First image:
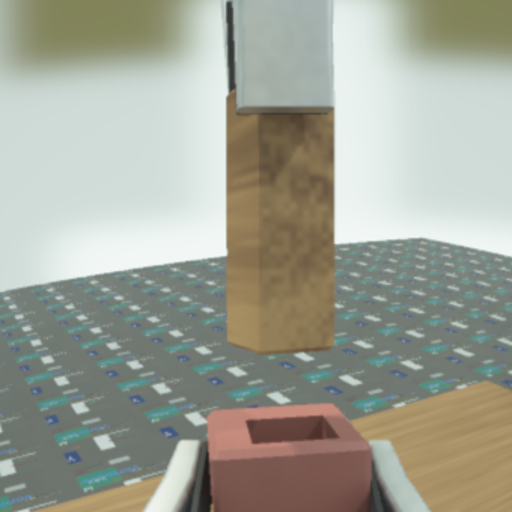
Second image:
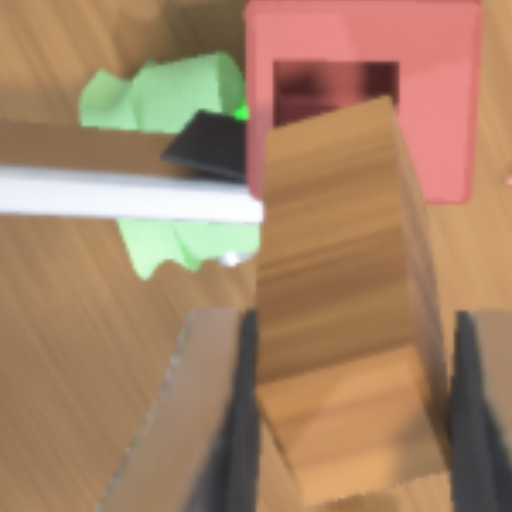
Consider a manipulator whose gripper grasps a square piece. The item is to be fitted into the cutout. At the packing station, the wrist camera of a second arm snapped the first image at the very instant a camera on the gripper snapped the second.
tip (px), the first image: (279, 348)
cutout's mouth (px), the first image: (290, 428)
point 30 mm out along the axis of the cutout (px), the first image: (287, 312)
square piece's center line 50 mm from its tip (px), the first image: (278, 150)
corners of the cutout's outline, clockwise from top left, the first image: (245, 419), (322, 415), (340, 438), (252, 444)
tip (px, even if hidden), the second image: (347, 162)
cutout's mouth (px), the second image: (335, 117)
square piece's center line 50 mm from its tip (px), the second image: (354, 351)
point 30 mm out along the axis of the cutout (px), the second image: (336, 201)
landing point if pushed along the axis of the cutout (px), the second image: (346, 107)
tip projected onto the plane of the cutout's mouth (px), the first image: (281, 427)
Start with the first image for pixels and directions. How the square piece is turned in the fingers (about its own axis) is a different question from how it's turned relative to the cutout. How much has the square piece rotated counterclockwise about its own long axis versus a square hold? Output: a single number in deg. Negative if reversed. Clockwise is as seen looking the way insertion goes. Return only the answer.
19
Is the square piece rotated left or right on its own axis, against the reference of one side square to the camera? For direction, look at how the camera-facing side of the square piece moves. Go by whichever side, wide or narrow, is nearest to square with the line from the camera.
right
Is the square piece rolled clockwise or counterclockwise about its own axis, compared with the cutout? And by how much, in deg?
counterclockwise, 19°
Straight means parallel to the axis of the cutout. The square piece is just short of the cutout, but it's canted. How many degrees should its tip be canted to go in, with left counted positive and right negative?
-2°
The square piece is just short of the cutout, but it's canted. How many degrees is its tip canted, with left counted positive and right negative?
+2°
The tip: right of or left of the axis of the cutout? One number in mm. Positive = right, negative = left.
-2.2
